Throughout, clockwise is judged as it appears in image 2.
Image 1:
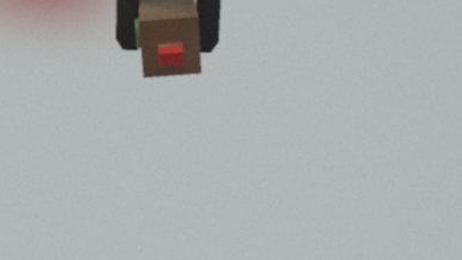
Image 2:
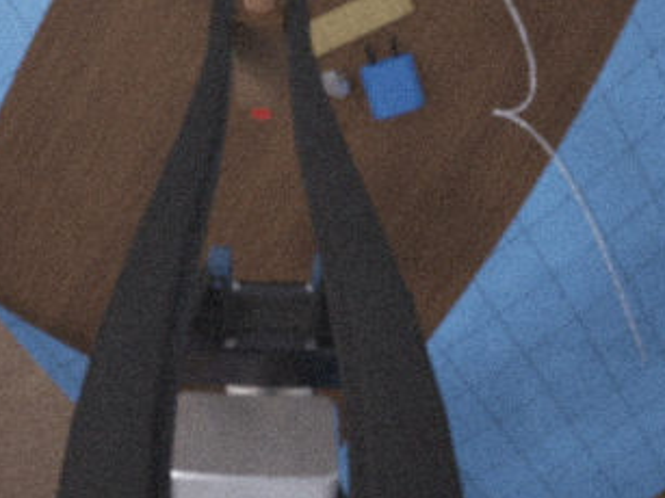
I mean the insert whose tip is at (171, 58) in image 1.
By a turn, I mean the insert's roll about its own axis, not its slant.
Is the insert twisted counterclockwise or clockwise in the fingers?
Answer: clockwise
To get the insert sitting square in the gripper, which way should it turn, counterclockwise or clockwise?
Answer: counterclockwise
